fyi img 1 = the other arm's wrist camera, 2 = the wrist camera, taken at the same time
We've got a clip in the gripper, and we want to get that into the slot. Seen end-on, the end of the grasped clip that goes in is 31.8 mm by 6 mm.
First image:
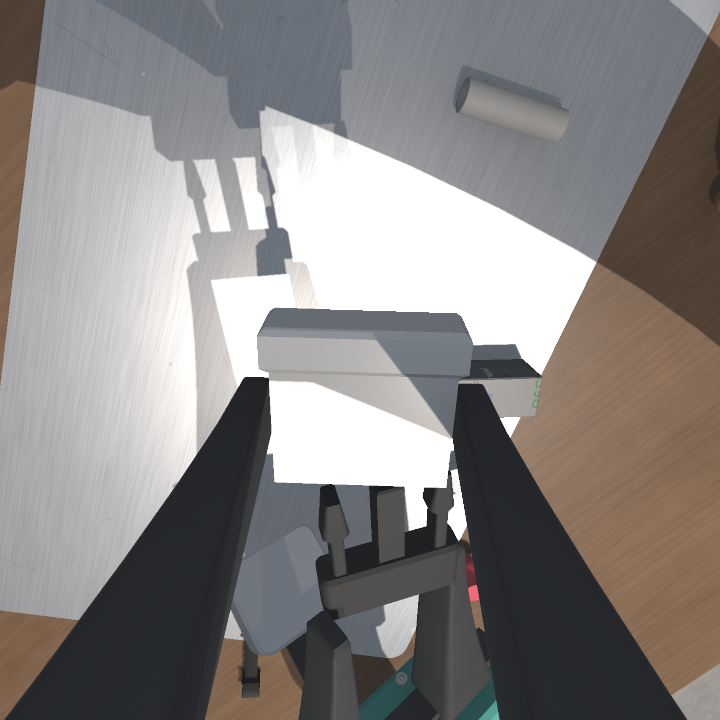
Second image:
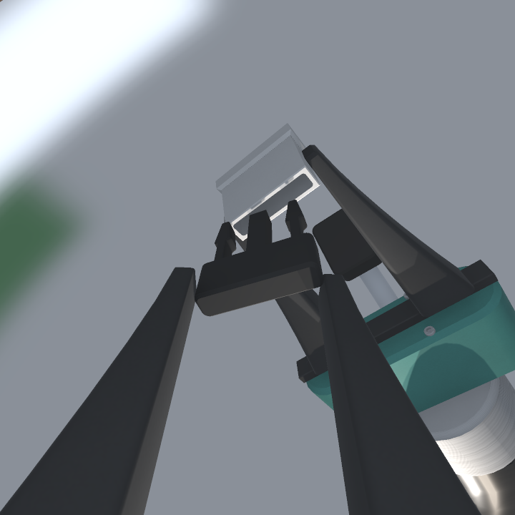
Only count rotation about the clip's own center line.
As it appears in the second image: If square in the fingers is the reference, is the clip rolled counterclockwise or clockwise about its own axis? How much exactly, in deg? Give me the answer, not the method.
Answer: 23 degrees counterclockwise
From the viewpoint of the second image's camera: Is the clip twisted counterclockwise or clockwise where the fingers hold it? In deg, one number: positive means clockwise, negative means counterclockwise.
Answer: -23
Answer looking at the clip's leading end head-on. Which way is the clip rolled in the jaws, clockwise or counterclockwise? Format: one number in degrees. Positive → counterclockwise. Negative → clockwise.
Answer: -23
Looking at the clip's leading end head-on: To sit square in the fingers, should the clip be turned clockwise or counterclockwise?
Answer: counterclockwise
